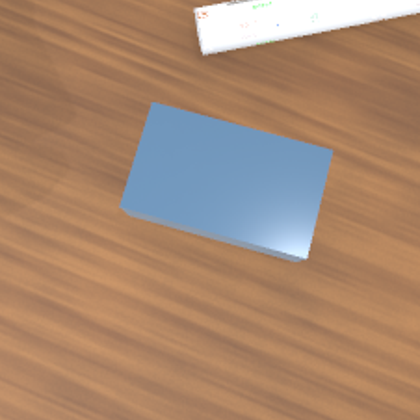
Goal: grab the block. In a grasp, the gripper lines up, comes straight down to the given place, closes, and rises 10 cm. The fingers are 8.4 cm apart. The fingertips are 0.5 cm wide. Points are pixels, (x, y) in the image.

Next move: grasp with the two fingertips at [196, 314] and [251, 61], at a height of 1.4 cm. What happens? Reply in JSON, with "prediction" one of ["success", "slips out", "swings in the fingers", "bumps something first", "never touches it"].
{"prediction": "success"}
